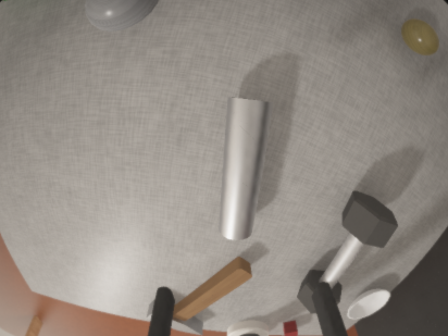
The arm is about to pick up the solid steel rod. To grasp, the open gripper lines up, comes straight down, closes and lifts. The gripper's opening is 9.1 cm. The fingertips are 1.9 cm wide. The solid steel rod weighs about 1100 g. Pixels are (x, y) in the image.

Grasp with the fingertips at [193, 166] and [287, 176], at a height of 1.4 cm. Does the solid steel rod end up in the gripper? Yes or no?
Yes
